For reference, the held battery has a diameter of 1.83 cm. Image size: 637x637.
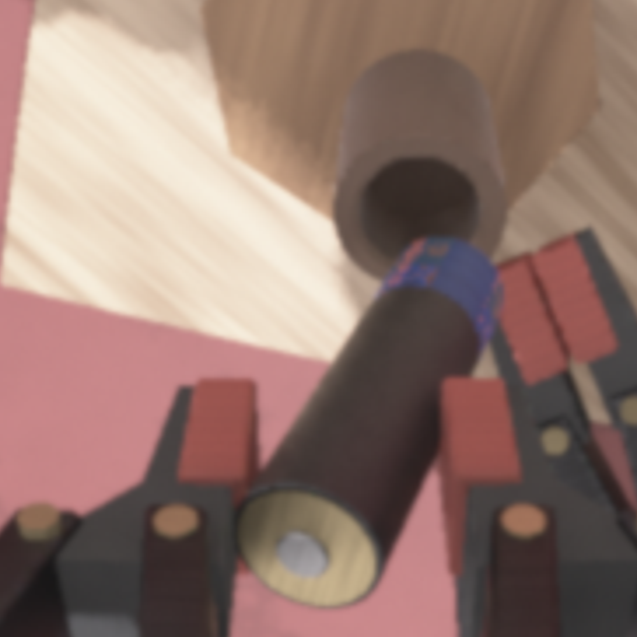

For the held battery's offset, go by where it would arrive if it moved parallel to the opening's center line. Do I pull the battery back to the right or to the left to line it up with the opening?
left
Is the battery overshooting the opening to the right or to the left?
right
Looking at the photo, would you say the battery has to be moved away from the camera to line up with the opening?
No
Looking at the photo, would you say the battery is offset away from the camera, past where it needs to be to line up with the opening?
Yes
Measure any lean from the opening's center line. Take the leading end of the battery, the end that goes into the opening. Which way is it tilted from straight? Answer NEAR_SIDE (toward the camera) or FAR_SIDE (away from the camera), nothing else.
FAR_SIDE
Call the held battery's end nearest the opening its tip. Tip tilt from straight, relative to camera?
3° away from the camera.
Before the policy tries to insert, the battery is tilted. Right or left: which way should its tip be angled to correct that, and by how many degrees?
Left, 16 degrees
